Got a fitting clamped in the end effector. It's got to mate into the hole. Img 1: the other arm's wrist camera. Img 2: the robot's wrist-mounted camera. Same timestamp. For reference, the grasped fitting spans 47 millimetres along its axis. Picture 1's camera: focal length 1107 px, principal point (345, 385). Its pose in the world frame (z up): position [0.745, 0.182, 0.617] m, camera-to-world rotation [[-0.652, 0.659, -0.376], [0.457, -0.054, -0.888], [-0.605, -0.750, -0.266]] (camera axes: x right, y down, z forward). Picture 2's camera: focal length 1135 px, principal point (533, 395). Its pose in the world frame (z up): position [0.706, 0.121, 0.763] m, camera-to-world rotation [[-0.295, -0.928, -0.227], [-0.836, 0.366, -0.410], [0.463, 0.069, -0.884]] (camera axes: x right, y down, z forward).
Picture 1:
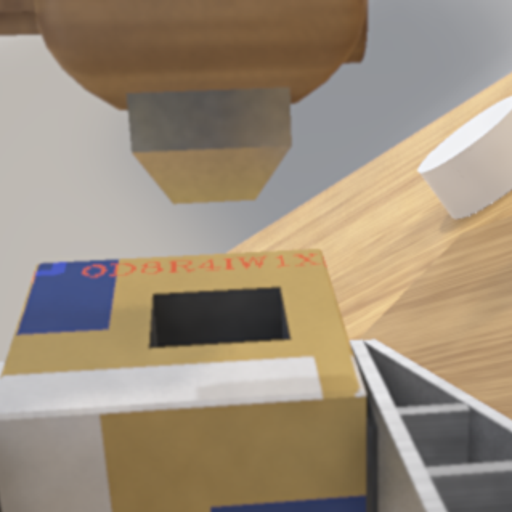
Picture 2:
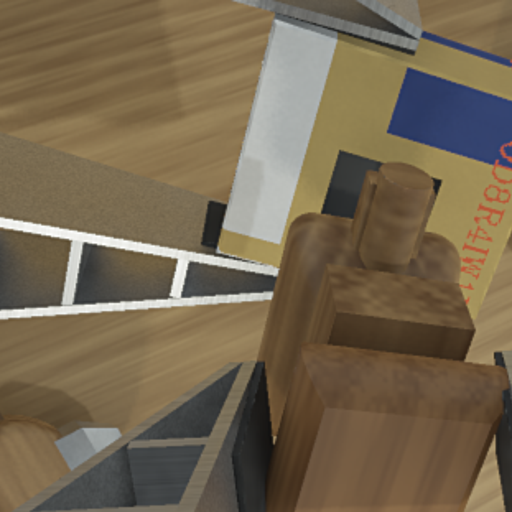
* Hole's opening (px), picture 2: (376, 210)
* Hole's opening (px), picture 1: (218, 315)
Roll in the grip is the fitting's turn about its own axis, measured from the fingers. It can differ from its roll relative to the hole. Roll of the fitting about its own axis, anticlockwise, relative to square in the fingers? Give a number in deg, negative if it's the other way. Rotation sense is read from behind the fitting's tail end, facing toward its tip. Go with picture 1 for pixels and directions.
-17.9
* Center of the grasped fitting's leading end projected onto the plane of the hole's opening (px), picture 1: (221, 337)
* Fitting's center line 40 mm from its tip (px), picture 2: (375, 445)
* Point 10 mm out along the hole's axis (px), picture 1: (213, 235)
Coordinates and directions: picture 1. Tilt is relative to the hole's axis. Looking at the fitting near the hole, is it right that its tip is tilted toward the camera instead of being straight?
Yes
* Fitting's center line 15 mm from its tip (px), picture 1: (203, 48)
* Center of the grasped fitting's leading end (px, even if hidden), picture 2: (333, 256)
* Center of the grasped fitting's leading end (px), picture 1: (212, 196)
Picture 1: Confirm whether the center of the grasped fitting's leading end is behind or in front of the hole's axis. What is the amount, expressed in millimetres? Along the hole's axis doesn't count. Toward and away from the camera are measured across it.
In front, 6.0 mm
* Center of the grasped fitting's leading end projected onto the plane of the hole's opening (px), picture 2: (337, 201)
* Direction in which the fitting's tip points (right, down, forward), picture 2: [-0.25, -0.63, 0.74]
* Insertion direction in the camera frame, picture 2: [-0.10, -0.60, 0.79]
